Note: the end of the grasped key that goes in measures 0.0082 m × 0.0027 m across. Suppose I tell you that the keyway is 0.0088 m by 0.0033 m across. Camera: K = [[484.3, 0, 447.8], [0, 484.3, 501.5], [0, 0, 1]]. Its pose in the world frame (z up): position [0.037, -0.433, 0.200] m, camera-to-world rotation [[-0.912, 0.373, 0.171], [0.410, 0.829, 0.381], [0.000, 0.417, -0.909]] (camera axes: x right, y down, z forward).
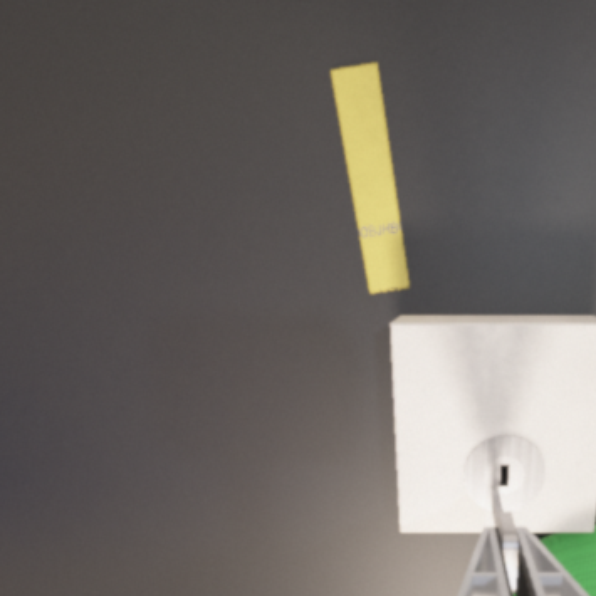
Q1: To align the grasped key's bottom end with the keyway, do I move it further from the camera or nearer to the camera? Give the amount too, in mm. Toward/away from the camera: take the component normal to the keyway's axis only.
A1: 6.4 mm nearer
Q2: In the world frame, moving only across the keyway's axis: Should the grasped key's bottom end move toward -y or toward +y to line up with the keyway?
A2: -y
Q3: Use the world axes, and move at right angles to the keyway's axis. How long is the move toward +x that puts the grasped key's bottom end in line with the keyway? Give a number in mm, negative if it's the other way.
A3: -6.1
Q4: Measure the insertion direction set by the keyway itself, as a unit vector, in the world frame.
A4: [0.00, 0.00, -1.00]
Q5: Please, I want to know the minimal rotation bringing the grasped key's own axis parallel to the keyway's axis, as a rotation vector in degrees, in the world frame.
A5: [0, 0, 0]
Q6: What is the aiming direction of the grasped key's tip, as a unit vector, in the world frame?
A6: [-0.01, 0.00, -1.00]
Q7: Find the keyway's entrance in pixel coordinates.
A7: [504, 475]
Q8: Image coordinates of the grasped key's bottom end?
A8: [494, 494]
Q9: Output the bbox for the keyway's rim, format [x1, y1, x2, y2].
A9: [499, 463, 510, 486]
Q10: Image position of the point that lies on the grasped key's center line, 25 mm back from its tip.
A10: [501, 526]
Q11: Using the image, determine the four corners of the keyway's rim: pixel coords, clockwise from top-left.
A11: [500, 463], [510, 463], [508, 486], [499, 486]
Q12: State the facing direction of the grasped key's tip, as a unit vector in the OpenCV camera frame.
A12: [0.01, -0.42, 0.91]
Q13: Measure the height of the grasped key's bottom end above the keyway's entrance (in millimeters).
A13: 0.2
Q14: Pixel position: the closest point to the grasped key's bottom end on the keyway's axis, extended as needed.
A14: [504, 475]
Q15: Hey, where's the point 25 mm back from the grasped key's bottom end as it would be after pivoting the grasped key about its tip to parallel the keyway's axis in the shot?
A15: [501, 526]
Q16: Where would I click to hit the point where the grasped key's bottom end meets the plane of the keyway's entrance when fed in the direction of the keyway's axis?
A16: [494, 494]
